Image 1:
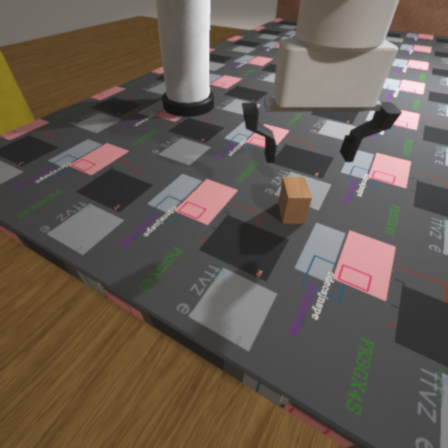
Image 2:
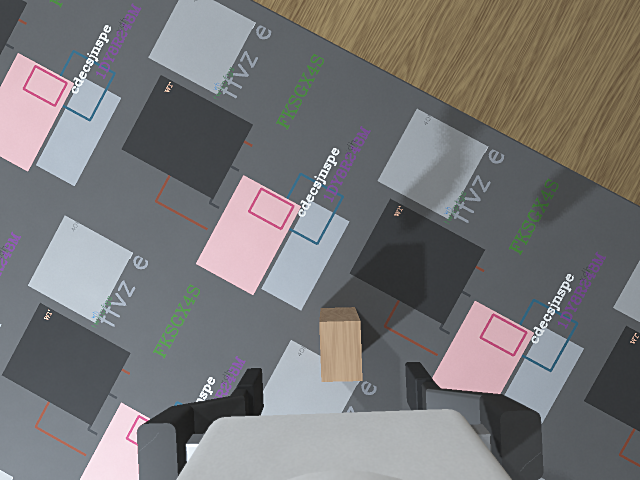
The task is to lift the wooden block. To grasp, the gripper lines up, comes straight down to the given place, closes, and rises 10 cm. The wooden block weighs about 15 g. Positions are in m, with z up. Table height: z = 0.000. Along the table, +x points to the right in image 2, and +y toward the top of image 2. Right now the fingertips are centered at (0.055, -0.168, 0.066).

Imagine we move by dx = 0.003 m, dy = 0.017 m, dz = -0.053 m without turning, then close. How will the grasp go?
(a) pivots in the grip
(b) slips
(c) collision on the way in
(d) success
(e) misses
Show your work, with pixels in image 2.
Open fingertips: (285, 320) and (390, 316)
Their height above the table: 0.013 m
Way in: clear.
The fingers overlap it by 0.022 m from their tips.
Width at the pads: 0.022 m
Once gripped, the pads press on it head-on.
Weight: about 15 g
Center of mass: (339, 341), 0.013 m horizontally from the middle of where it's gripped
The pads can hold that.
Answer: d
